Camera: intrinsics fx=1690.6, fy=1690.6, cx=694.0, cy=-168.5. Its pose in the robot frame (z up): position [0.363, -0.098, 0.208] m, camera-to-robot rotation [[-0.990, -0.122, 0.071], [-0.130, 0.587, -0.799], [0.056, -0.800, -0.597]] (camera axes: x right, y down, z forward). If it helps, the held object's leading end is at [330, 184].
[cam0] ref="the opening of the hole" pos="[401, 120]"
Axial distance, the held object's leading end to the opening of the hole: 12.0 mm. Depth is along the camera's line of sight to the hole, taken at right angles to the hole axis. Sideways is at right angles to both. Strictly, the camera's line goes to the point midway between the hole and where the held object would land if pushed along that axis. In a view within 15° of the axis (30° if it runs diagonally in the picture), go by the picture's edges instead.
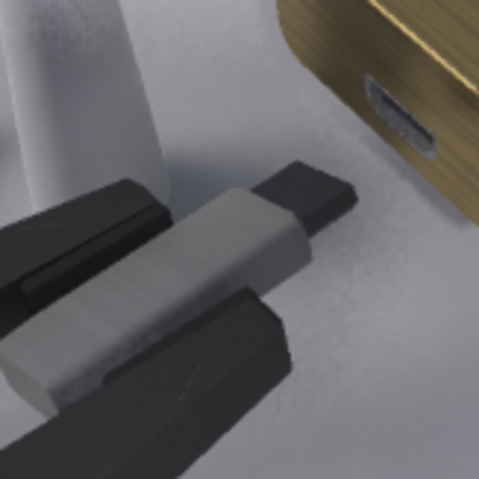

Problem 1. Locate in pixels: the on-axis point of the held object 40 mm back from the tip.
[62, 365]
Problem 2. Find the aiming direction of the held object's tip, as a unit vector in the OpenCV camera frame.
[0.68, -0.42, 0.60]
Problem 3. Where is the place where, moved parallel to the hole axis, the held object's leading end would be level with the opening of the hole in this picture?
[402, 140]
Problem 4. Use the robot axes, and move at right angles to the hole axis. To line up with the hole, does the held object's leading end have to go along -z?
No
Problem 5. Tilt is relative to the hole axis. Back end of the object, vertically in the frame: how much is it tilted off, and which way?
3°, down
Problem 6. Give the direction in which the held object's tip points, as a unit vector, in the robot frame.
[-0.58, -0.82, 0.01]
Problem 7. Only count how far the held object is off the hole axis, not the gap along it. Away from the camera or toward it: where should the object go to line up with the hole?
Toward it
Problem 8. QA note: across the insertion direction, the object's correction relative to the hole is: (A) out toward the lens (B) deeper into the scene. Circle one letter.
A
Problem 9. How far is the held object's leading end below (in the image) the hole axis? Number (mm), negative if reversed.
2.5
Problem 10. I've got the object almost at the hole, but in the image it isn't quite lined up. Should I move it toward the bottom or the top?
top
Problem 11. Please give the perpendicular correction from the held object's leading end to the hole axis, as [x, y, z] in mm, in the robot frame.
[-0.1, 0.1, 4.2]
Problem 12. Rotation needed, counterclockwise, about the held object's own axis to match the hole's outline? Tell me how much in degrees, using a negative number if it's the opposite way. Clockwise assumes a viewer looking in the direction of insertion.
-23
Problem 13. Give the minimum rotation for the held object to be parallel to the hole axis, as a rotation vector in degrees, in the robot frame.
[1, 0, -3]
